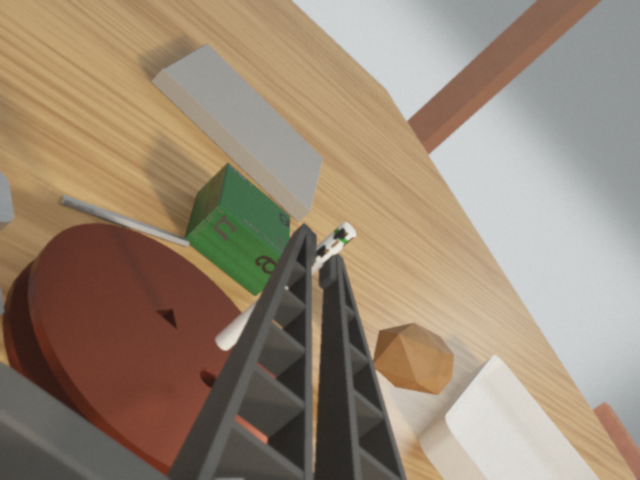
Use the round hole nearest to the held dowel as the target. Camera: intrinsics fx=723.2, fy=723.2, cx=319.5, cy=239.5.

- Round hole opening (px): [209, 378]
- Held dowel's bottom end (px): [220, 343]
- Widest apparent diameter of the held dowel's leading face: 14 px
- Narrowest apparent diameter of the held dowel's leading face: 7 px
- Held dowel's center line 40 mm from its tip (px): [336, 240]
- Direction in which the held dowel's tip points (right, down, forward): [-0.71, 0.64, 0.31]
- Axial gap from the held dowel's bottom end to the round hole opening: 10.2 mm
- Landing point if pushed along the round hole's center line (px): [193, 367]
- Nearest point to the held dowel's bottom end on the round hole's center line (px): [236, 354]
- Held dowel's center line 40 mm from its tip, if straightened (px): [336, 240]
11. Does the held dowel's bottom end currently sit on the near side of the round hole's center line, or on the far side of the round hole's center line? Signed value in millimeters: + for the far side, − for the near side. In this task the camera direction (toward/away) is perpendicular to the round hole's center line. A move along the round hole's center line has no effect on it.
-2.2
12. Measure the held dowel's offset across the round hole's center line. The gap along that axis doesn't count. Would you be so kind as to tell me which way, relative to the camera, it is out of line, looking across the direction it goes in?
Toward the camera
